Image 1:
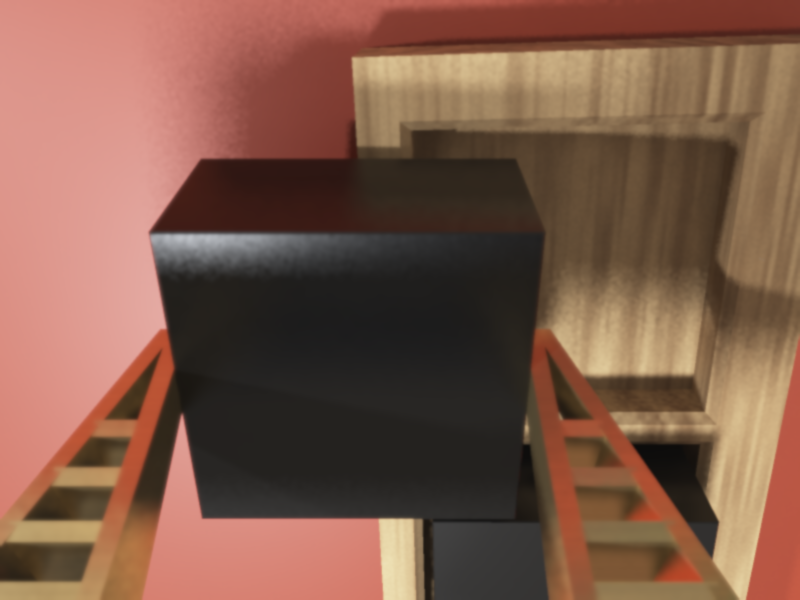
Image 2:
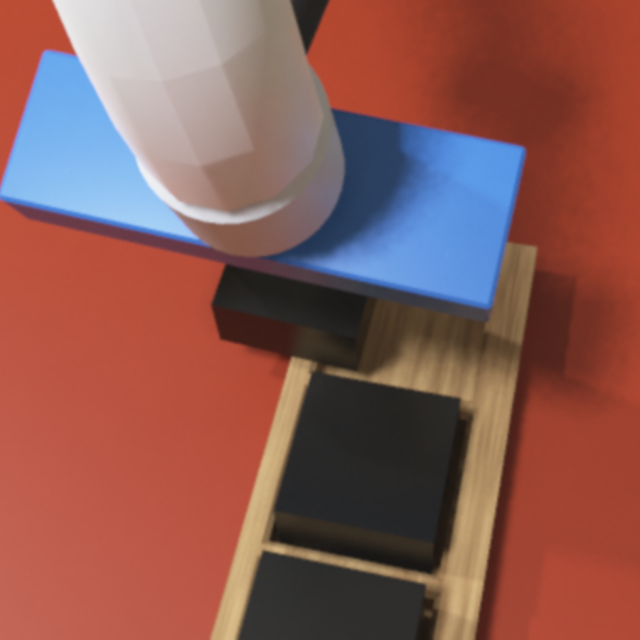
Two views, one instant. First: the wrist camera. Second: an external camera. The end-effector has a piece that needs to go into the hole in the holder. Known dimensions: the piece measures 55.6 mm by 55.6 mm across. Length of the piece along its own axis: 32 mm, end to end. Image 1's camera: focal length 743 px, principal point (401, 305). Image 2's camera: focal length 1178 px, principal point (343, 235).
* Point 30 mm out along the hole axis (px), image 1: (600, 356)
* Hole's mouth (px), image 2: (407, 317)
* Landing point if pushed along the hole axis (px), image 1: (364, 286)
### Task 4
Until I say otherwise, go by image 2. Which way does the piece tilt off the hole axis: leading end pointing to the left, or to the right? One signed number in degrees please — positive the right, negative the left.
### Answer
-1
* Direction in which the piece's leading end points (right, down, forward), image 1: [0.00, -0.50, 0.87]
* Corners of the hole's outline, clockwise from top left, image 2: (349, 243), (495, 267), (471, 398), (314, 370)
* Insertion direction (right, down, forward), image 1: [0.05, -0.41, 0.91]
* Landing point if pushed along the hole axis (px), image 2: (307, 299)
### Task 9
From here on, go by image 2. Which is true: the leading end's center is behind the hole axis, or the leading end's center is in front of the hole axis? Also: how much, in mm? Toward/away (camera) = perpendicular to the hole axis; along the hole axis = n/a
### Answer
10.9 mm behind
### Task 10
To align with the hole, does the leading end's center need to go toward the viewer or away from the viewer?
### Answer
Toward
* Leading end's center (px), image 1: (362, 295)
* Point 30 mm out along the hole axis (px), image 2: (407, 275)
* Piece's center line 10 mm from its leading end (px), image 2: (306, 282)
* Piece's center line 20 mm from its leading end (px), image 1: (357, 351)
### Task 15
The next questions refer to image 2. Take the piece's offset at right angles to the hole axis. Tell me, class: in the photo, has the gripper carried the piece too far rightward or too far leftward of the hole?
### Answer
It has carried it too far leftward.
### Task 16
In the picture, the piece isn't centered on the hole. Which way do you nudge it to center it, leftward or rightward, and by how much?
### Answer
Rightward, 39.4 mm
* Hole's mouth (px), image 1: (570, 285)
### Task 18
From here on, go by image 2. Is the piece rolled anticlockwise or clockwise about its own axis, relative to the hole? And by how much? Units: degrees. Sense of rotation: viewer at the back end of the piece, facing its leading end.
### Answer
2 degrees clockwise
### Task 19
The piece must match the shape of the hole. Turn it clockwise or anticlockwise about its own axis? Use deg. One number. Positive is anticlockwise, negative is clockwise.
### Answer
+2
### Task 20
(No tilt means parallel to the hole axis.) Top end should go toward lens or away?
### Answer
away
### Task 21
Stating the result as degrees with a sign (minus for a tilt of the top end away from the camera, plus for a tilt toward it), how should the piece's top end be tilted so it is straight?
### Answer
-6°
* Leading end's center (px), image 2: (307, 294)
